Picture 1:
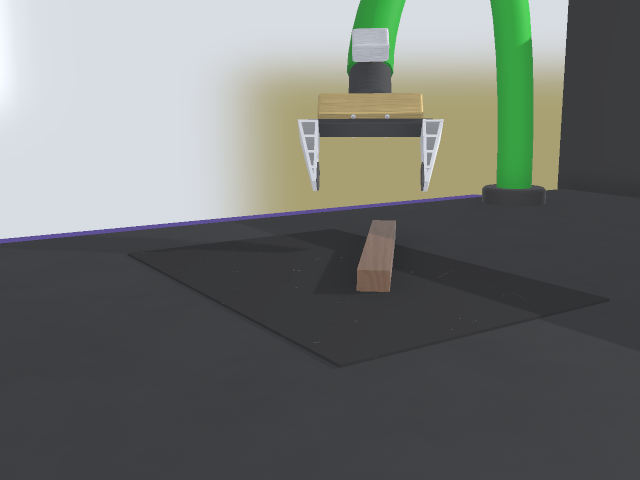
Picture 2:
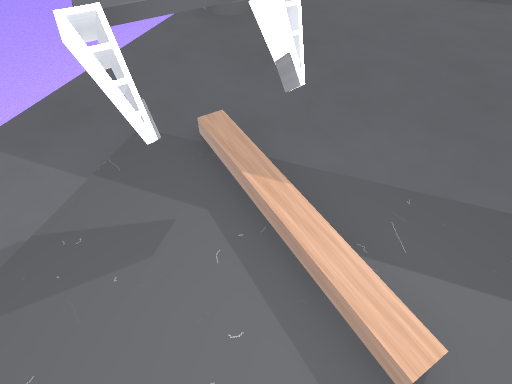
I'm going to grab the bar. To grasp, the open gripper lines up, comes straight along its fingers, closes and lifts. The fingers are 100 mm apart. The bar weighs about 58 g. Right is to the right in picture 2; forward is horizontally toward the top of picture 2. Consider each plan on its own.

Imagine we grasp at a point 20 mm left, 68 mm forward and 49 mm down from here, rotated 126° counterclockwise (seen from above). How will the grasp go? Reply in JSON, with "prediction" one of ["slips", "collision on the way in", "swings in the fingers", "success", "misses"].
{"prediction": "slips"}

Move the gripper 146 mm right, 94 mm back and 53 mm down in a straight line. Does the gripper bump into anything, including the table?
Yes

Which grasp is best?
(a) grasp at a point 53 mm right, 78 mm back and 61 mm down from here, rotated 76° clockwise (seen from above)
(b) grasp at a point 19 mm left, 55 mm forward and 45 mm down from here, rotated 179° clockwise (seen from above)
(b)

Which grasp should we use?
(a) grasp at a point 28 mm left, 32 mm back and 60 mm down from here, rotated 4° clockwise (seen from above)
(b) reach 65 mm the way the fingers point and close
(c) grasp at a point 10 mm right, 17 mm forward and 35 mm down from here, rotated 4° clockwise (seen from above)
(b)

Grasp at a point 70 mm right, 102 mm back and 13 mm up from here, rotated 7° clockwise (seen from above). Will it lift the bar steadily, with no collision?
No.

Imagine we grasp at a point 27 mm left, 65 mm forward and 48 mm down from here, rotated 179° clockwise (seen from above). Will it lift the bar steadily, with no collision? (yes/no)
yes

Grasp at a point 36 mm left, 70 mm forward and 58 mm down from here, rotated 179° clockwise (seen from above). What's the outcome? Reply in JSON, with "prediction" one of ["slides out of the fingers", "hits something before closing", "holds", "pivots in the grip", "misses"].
{"prediction": "hits something before closing"}
